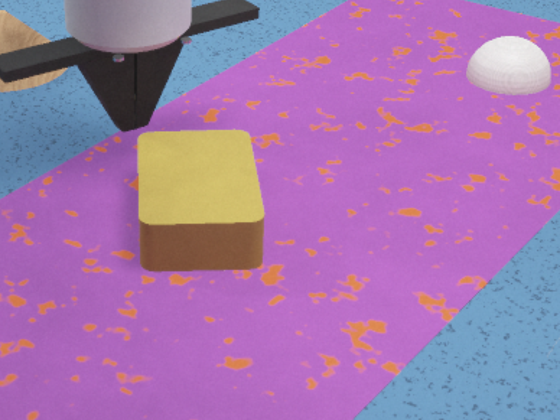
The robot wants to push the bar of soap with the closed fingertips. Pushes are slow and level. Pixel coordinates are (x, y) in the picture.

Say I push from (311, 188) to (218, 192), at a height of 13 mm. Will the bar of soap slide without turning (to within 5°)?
Yes.
